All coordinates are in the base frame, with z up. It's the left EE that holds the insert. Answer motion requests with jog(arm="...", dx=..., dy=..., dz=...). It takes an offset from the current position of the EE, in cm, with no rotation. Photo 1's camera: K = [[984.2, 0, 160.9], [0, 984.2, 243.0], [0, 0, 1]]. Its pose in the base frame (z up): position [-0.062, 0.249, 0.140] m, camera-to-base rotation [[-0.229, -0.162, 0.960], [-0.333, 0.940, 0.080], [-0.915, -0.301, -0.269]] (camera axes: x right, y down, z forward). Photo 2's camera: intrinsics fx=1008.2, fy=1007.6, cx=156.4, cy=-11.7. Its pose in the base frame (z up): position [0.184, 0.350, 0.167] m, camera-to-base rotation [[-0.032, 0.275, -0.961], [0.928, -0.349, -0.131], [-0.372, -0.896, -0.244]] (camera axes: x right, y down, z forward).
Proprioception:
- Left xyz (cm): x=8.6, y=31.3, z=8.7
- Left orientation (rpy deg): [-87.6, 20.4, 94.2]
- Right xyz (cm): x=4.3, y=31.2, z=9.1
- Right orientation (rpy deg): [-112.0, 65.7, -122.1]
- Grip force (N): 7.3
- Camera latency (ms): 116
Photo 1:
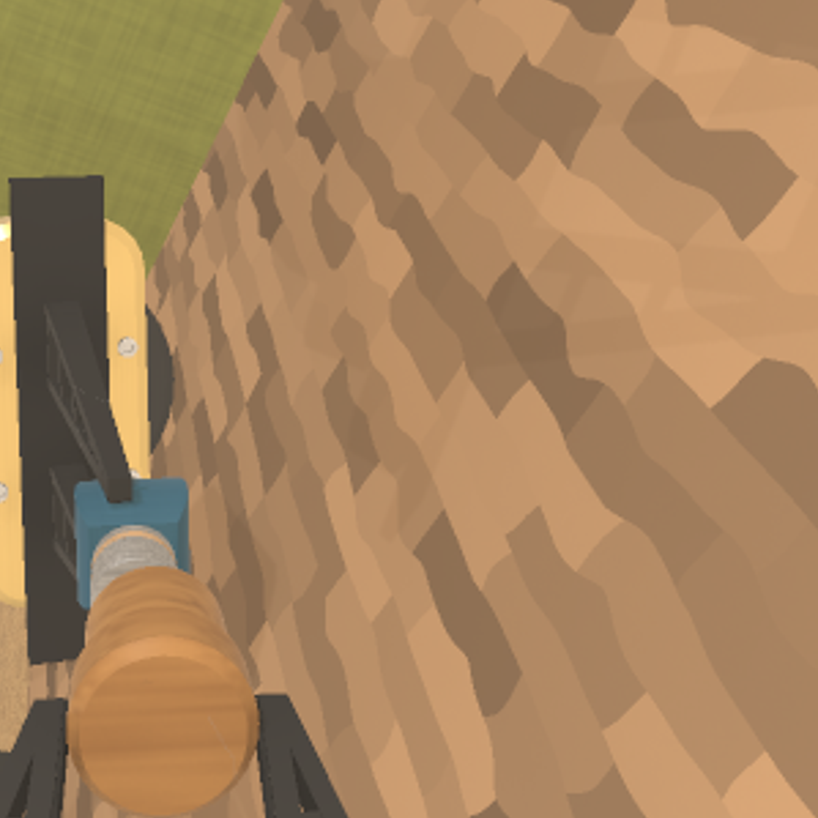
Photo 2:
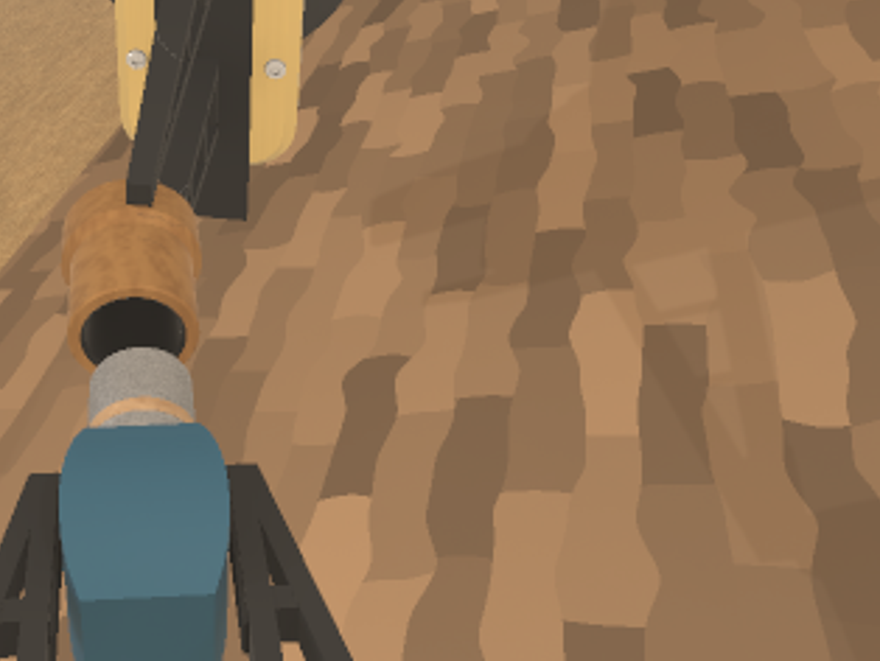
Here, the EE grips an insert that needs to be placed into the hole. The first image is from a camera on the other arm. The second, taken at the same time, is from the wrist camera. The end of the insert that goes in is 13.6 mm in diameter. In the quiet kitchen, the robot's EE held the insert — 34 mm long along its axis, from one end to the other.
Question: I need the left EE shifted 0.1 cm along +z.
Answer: jog(arm="left", dx=0.0, dy=0.0, dz=0.1)
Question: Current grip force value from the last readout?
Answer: 7.3 N
